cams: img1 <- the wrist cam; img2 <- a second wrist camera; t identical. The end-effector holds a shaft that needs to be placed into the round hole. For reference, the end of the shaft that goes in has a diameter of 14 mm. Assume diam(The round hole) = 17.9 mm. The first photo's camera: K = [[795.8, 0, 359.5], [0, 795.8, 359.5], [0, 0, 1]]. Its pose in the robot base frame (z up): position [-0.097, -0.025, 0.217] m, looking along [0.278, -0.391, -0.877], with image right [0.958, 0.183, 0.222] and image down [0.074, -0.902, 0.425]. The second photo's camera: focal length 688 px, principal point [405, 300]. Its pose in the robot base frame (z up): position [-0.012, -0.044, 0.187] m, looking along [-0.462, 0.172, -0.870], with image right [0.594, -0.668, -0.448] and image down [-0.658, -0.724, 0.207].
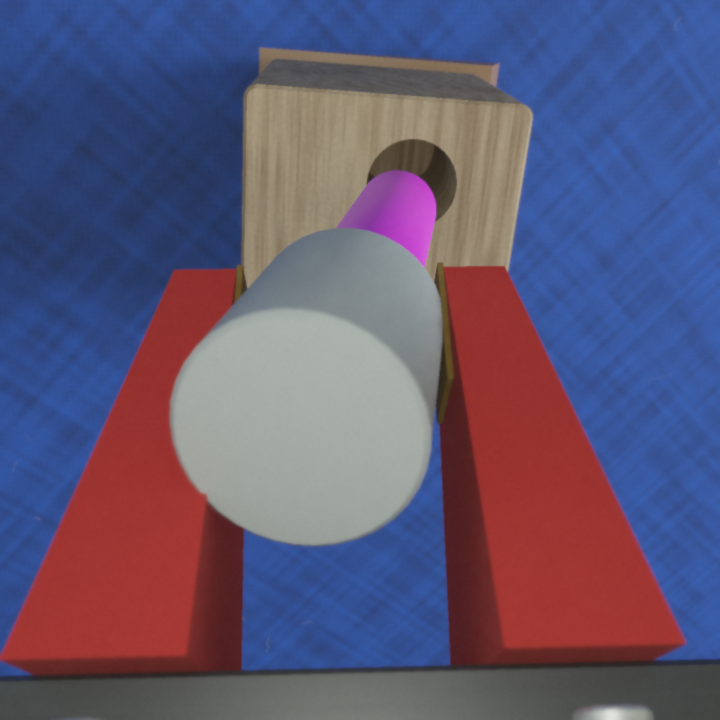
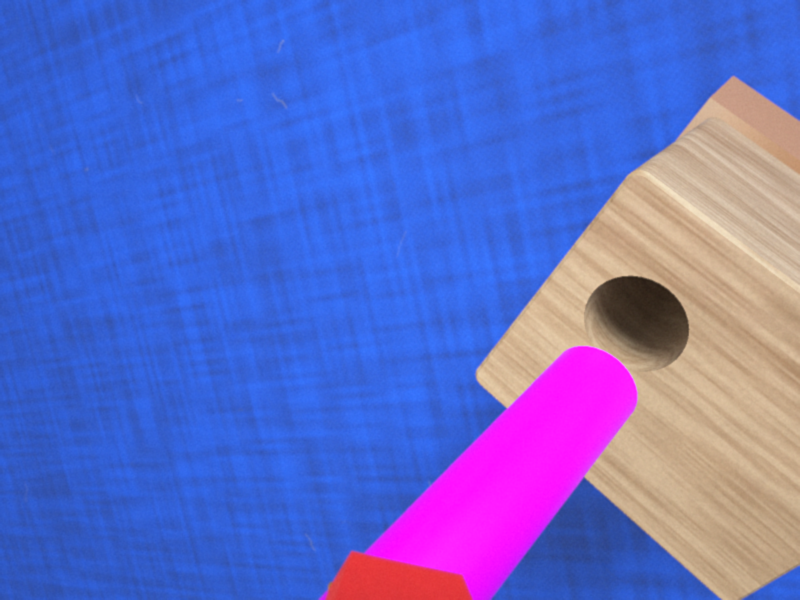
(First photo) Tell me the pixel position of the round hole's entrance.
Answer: [411, 185]
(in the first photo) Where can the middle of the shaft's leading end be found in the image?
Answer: [397, 209]
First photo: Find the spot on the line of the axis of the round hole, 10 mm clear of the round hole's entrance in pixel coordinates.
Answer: [416, 197]
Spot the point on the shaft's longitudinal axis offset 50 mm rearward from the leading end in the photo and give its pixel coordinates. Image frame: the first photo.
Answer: [360, 293]
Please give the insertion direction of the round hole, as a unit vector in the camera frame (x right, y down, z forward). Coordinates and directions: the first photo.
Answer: [-0.03, -0.42, 0.91]
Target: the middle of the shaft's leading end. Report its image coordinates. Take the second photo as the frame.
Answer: [596, 382]
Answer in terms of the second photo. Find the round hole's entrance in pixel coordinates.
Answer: [634, 324]
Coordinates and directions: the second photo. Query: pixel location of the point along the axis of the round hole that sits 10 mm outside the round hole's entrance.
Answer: [616, 347]
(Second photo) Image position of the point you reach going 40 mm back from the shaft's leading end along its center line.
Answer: [448, 552]
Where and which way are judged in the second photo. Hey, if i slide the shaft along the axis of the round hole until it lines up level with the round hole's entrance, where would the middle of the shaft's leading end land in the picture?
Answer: [625, 343]
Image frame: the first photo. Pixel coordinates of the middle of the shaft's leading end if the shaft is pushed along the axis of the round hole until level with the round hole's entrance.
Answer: [391, 189]
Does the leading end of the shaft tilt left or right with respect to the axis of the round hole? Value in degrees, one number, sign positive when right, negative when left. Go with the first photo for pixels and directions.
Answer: +9
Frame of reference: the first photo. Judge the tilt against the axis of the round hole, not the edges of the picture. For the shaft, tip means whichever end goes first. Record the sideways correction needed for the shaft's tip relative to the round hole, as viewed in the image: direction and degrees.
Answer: Left, 9°
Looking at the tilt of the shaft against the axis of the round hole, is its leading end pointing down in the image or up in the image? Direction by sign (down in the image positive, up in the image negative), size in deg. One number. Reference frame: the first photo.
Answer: +3
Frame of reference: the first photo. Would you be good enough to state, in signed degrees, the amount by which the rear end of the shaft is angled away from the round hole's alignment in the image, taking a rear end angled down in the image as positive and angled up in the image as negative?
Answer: -3°
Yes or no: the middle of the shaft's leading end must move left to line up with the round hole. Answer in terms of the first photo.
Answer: no
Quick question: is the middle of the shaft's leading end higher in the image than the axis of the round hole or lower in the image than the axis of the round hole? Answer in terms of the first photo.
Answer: lower
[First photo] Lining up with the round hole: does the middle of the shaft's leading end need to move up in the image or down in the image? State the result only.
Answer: up
